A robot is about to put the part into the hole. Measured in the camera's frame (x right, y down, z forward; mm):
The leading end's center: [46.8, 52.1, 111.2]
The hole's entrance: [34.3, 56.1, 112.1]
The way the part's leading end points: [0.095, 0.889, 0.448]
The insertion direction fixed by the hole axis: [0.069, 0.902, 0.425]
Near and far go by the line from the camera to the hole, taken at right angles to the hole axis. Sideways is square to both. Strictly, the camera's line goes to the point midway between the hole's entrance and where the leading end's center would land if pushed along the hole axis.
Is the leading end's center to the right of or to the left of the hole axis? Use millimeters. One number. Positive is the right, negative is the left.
+11.4
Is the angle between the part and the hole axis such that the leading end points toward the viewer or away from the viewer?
away
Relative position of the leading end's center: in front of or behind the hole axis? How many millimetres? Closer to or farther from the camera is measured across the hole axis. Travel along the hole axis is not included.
5.9 mm behind
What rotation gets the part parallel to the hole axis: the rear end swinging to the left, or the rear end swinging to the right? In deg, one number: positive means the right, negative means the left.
+1
